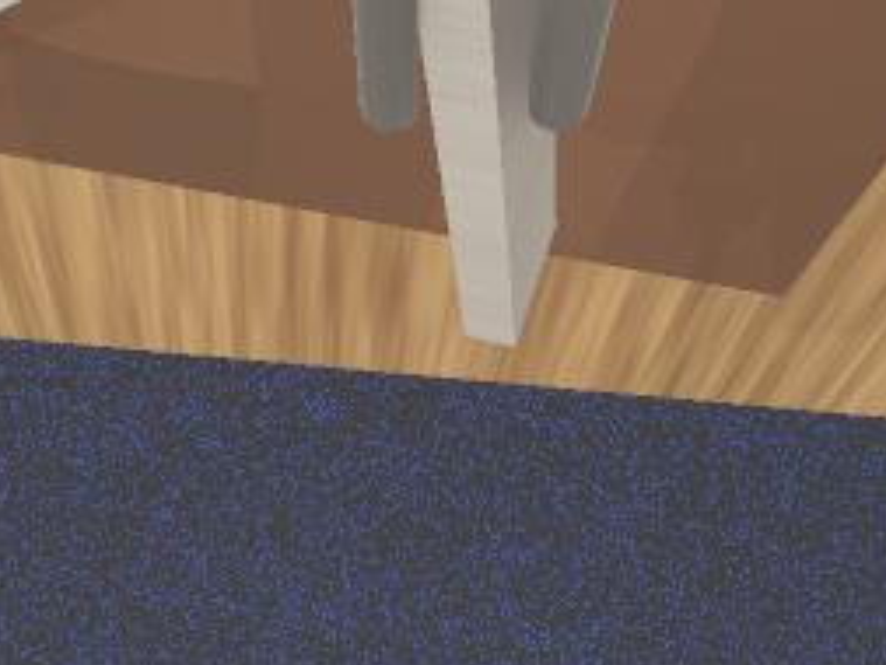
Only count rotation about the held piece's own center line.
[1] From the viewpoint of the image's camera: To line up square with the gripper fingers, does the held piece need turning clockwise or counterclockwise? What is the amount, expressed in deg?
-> Counterclockwise, 18.3°
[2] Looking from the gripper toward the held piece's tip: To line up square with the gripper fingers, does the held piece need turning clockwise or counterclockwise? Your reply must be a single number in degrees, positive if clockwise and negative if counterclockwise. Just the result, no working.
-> -18.3
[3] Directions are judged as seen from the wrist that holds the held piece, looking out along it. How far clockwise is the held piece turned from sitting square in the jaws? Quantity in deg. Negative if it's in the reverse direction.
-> 18.3
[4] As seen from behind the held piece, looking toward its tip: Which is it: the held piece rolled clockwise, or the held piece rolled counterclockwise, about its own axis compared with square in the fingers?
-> Clockwise
